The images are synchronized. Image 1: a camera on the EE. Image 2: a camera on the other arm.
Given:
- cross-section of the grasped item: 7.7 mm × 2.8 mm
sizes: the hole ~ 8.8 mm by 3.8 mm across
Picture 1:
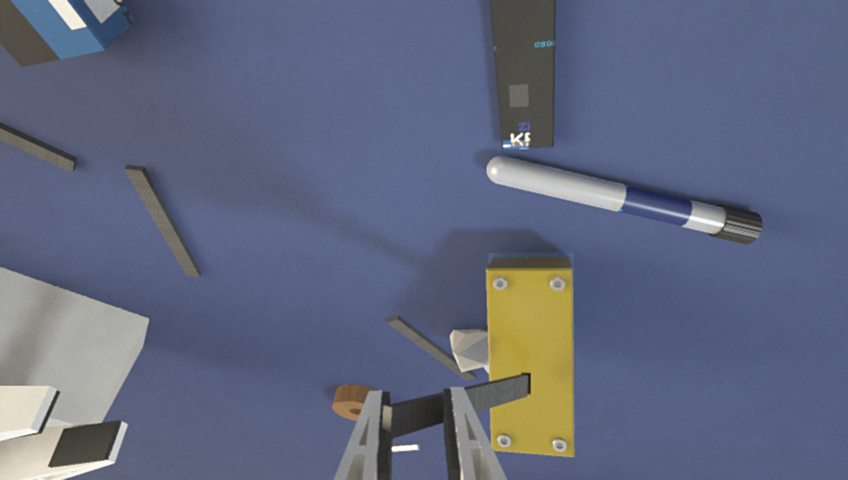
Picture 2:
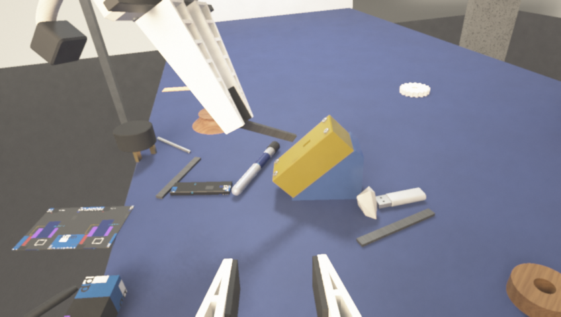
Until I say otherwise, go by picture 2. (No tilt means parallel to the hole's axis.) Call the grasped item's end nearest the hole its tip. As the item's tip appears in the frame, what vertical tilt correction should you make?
Tip tilted down
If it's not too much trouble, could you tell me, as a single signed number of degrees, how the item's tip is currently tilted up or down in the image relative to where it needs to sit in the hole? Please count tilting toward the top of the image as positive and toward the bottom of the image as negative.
+21°
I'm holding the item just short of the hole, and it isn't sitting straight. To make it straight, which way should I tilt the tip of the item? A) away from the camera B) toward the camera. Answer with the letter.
B
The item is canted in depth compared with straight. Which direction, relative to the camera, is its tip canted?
Away from the camera
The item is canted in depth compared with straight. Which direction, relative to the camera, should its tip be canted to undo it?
Toward the camera
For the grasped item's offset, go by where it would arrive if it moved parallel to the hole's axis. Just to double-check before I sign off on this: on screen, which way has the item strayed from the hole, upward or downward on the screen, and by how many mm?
Downward, 3.9 mm
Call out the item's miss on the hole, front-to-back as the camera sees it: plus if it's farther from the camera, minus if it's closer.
+1.4 mm
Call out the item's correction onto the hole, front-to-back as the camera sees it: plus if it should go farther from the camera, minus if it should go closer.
-1.4 mm
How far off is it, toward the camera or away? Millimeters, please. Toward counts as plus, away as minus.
-1.4 mm
